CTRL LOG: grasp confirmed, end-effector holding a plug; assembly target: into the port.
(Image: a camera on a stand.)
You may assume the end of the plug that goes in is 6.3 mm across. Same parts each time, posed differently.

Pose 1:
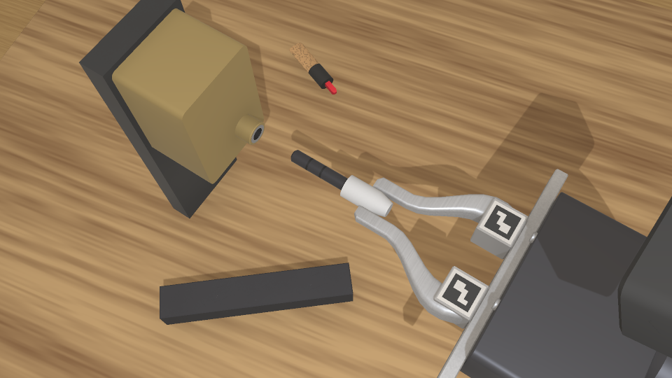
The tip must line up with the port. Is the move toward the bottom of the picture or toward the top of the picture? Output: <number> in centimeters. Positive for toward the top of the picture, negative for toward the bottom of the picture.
0.00
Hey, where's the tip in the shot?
[293, 154]

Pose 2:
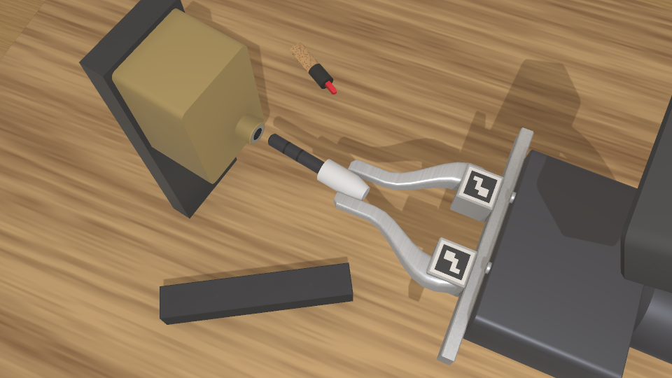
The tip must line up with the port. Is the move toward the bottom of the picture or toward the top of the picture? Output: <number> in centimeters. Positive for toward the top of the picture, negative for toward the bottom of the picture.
-0.13
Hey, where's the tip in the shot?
[270, 138]

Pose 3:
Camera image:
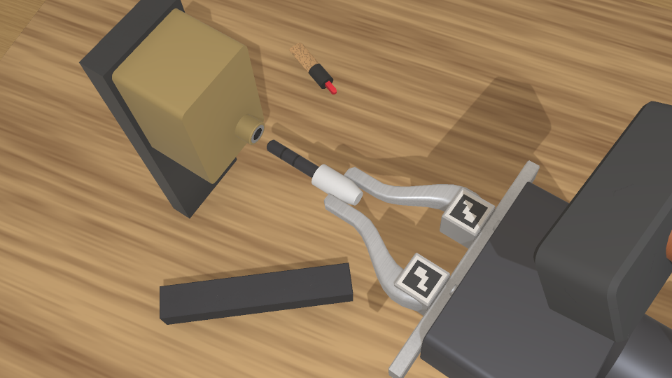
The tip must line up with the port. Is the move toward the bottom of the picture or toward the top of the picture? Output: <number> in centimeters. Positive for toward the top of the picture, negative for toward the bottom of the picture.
+0.15
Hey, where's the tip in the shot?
[269, 144]

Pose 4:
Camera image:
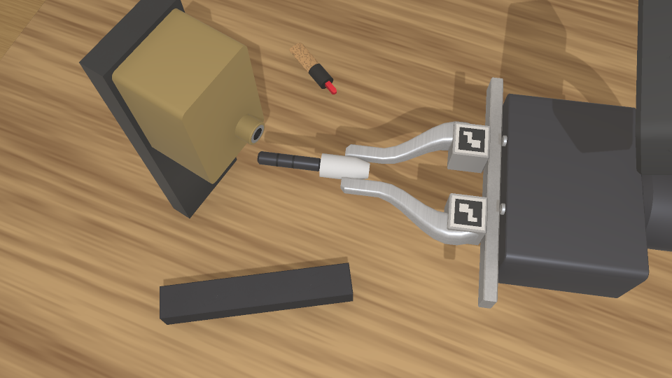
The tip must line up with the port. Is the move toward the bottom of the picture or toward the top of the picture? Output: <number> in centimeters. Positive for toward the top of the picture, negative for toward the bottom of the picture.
+0.95
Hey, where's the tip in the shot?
[258, 157]
